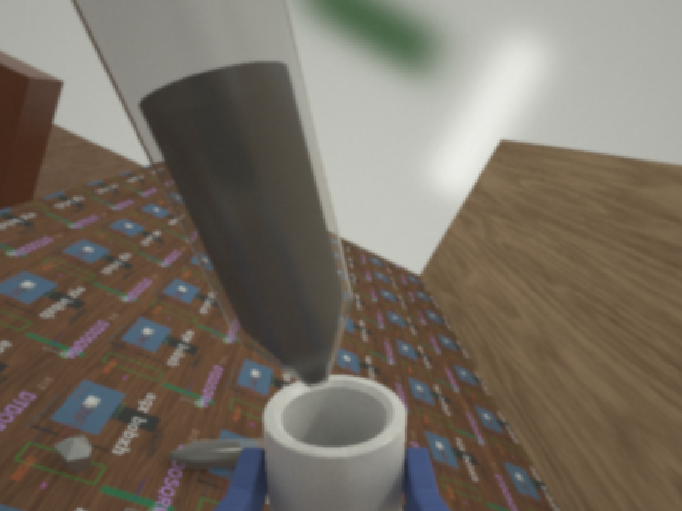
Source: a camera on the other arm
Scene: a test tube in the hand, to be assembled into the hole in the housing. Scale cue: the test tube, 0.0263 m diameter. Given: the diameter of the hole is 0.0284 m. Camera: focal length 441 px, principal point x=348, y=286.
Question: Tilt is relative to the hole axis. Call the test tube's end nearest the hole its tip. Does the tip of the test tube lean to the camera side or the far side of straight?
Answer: It leans to the far side, by 21°.

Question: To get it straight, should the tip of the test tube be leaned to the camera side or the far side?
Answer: Lean it 21° to the camera side.

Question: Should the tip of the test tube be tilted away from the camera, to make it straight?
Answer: No

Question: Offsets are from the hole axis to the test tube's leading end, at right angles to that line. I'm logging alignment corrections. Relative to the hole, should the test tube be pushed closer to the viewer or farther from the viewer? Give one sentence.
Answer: It should be pushed farther from the viewer.

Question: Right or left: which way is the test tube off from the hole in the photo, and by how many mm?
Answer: Left, 4.5 mm

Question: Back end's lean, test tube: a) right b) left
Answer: b
